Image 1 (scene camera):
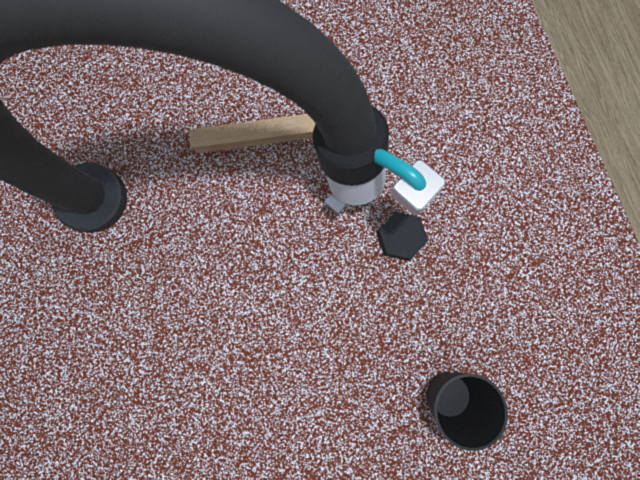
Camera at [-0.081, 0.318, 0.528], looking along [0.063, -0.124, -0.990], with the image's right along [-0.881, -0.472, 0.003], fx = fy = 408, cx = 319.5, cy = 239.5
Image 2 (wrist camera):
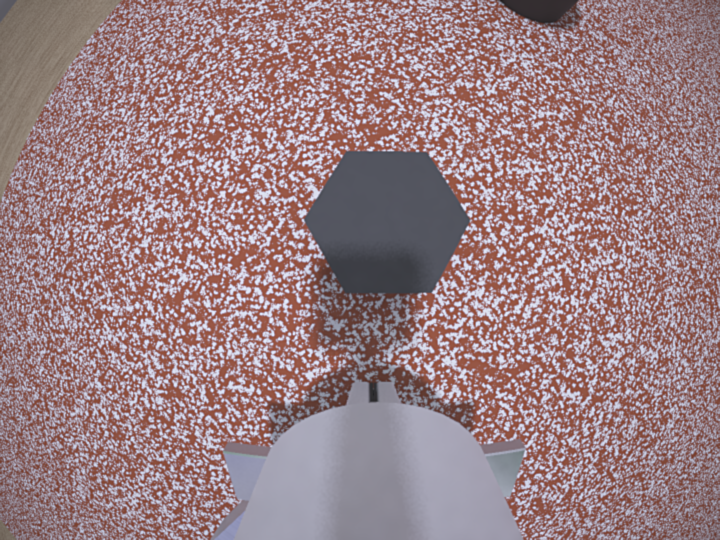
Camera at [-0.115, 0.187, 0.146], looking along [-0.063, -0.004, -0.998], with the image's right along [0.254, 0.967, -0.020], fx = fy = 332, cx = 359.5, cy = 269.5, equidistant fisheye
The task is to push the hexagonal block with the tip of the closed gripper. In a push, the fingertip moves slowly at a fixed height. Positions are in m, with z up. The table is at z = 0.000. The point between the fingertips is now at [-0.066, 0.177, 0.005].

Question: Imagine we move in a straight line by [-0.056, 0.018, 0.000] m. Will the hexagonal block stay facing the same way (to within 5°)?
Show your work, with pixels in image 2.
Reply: The push goes from [372, 402] to [381, 268].
In image 2, it goes mostly up.
The center of mass is at [386, 226].
The push's line passes through the center of mass.
Pushing up, through the center of mass, slides it with almost no turn.
Answer: Yes.

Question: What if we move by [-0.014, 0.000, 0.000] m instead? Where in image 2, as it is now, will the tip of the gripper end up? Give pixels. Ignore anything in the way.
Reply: [365, 374]
